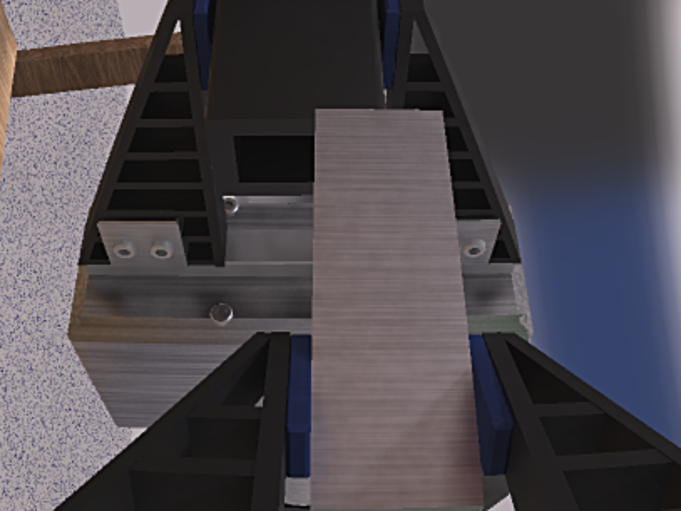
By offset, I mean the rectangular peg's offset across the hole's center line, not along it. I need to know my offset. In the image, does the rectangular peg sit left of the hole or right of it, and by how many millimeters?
Right of it, 11 mm
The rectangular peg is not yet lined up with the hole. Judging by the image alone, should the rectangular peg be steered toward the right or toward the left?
Toward the left
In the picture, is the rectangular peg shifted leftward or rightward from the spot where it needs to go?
It's shifted rightward.
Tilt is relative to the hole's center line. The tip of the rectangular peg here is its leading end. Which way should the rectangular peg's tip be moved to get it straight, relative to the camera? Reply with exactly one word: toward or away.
toward
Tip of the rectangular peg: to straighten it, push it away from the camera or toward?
Toward
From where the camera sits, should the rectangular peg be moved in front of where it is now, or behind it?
behind
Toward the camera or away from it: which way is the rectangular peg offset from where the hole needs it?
Toward
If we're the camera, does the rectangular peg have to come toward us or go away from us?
away from us
